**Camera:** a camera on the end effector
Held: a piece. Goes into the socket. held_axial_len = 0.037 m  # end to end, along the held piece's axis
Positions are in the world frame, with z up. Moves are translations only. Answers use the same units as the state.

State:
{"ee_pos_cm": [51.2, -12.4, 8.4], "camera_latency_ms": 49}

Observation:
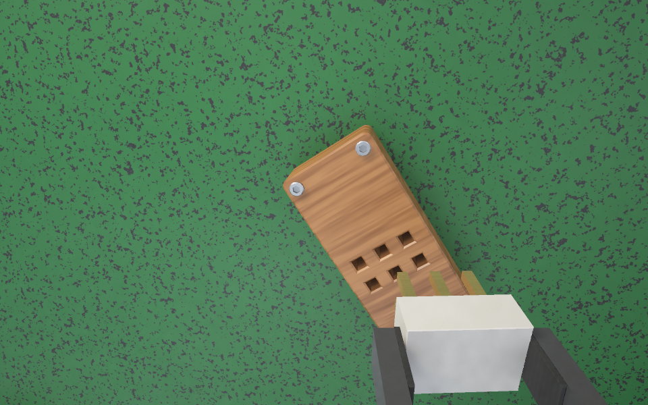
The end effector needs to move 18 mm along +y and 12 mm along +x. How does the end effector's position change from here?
[1.2, 1.8, 0.0]
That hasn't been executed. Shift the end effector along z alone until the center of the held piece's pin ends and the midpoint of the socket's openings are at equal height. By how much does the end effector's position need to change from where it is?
[0.0, 0.0, -3.1]
